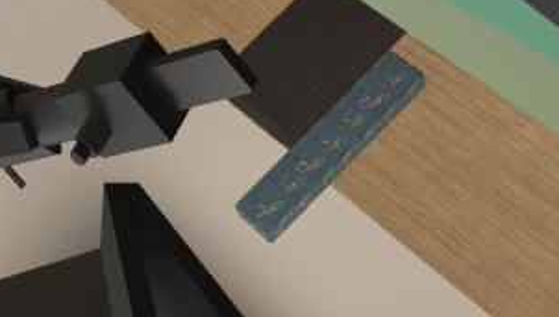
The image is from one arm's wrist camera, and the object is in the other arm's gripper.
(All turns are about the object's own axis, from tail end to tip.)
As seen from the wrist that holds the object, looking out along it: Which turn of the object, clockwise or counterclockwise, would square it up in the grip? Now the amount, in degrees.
16° counterclockwise

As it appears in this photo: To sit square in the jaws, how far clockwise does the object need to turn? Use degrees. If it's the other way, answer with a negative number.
16
